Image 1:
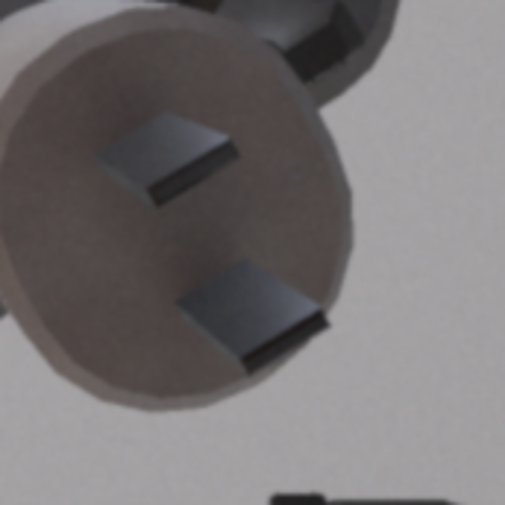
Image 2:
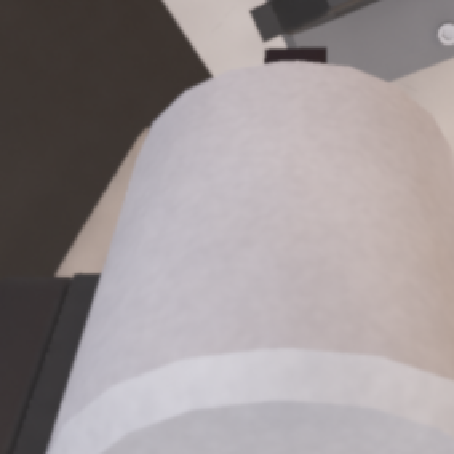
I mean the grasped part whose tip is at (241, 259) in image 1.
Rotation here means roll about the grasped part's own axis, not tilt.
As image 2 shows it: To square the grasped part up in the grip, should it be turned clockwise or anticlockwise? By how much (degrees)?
Clockwise, 2°

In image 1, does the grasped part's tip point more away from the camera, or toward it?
Toward
